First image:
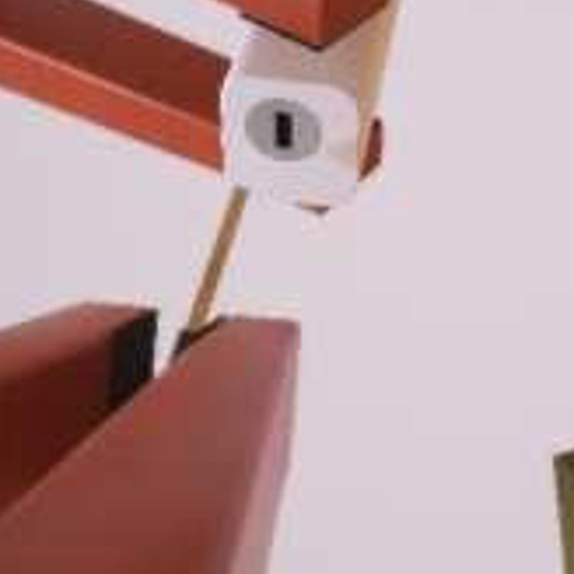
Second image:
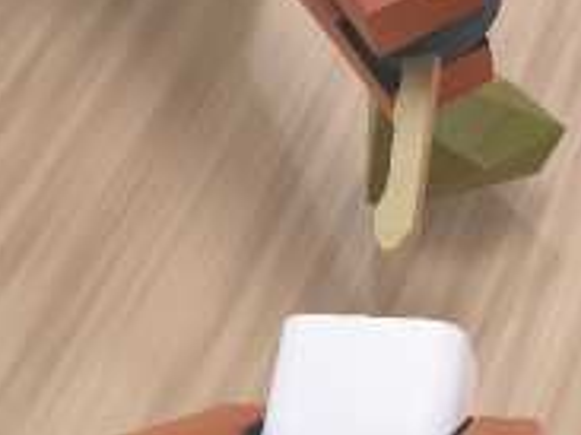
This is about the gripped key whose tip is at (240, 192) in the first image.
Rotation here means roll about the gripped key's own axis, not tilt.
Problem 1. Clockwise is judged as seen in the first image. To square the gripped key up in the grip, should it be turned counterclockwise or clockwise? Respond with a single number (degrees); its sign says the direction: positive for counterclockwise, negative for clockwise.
18
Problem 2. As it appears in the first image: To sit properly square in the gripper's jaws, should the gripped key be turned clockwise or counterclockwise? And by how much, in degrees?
18 deg counterclockwise
